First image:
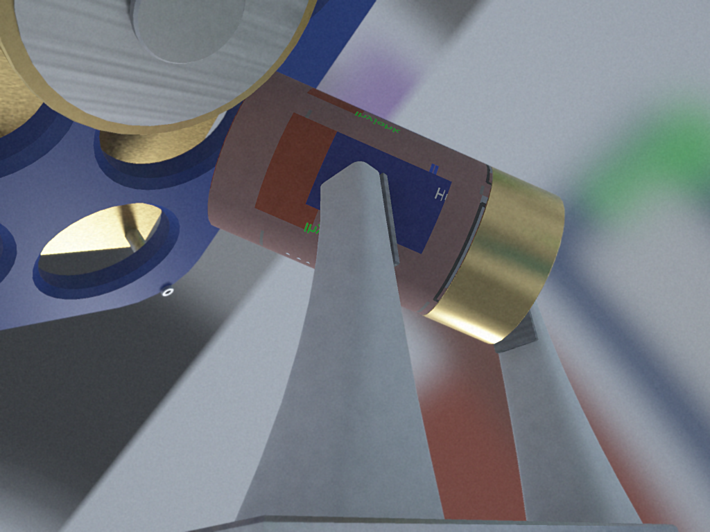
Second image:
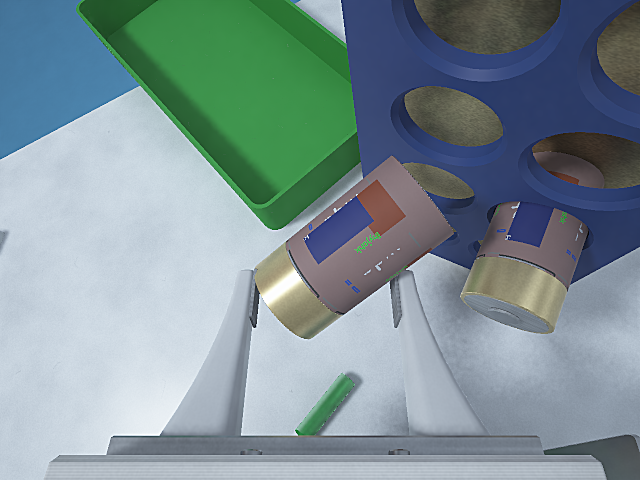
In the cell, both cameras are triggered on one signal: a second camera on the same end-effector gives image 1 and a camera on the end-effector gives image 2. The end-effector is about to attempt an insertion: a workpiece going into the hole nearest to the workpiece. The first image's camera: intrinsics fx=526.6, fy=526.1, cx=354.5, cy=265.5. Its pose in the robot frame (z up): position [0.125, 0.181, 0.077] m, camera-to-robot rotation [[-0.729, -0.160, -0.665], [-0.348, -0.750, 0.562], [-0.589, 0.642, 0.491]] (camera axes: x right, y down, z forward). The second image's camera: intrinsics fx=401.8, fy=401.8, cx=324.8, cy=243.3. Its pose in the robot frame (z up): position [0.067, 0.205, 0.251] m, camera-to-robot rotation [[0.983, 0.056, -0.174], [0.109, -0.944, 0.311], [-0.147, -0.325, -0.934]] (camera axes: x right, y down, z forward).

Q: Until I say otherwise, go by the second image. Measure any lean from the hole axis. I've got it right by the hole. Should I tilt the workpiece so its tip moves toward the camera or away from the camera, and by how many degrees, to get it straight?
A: Tip away from the camera, 22°
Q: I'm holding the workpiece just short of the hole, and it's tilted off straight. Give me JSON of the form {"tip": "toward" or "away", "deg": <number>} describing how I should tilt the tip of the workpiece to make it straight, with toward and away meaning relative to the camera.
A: {"tip": "away", "deg": 22}
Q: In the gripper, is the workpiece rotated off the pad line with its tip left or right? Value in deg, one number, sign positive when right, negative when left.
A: 50
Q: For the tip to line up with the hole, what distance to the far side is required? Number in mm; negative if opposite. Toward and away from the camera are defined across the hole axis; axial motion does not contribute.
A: -10.5
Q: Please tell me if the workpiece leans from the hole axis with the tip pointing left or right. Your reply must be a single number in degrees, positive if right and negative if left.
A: 28
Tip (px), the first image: [244, 149]
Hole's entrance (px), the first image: [181, 129]
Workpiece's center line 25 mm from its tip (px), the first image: [358, 199]
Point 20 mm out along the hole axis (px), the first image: [227, 193]
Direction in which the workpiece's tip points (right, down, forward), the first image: [-0.92, -0.39, -0.04]
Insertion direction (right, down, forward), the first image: [-0.58, -0.76, 0.29]
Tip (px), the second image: [423, 193]
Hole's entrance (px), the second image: [445, 130]
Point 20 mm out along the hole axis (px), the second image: [421, 182]
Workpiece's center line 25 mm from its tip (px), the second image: [363, 239]
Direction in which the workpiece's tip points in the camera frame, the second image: [0.77, -0.61, -0.20]
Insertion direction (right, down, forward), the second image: [0.45, -0.86, 0.23]
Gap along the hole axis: 18.2 mm
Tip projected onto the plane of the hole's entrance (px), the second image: [443, 149]
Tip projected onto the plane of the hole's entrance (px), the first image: [199, 90]
